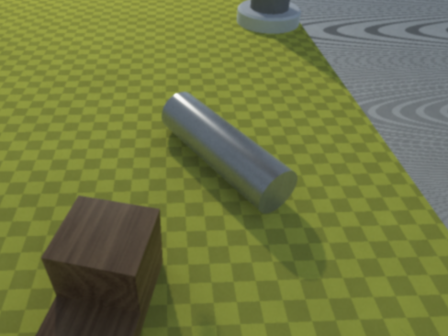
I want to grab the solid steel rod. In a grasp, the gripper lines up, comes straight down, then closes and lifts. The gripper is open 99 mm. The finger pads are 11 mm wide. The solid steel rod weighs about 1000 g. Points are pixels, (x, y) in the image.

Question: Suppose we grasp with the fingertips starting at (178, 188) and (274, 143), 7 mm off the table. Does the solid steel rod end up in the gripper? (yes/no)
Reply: yes
